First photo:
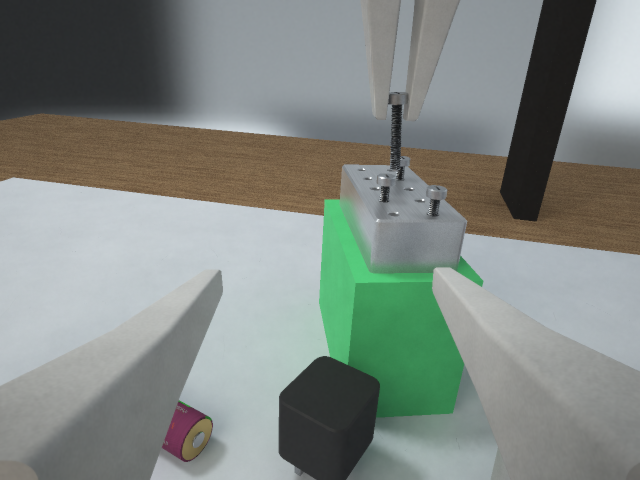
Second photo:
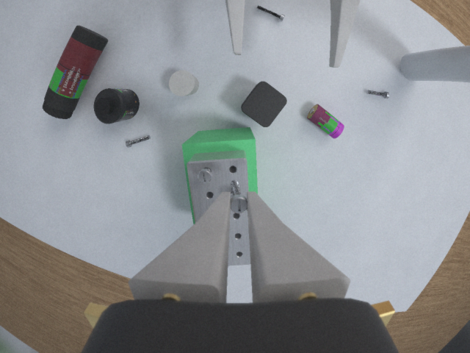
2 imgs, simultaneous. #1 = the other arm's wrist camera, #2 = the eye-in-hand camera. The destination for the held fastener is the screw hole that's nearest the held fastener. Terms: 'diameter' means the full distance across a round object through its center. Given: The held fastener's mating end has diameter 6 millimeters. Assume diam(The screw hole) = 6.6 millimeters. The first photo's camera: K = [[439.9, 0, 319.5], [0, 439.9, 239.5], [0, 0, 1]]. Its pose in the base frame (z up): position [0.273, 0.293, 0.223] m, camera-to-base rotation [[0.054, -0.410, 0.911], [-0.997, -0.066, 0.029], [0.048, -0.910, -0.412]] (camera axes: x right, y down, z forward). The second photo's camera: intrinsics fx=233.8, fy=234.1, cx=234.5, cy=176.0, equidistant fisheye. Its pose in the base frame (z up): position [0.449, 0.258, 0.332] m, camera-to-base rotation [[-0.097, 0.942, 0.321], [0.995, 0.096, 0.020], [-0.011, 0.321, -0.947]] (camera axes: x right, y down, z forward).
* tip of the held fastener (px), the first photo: [395, 169]
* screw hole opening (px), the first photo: [393, 213]
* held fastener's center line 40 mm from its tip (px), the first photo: [397, 93]
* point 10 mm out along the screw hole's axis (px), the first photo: [395, 197]
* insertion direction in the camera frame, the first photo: [-0.05, 0.91, 0.41]
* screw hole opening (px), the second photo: [232, 169]
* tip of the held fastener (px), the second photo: [234, 183]
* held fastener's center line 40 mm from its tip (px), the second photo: [239, 205]
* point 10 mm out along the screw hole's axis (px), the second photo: [232, 173]
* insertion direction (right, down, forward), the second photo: [0.01, -0.32, 0.95]
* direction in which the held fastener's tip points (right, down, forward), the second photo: [-0.08, -0.32, 0.94]
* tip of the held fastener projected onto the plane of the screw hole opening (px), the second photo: [234, 173]
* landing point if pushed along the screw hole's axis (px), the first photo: [390, 211]

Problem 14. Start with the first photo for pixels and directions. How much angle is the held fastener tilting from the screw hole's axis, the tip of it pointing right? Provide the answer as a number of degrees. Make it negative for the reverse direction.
5.0

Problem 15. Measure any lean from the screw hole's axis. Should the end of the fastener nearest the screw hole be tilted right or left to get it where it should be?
left

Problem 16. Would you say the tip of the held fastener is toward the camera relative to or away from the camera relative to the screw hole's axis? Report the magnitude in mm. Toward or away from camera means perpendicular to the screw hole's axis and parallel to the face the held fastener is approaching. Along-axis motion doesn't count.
away, 3.0 mm
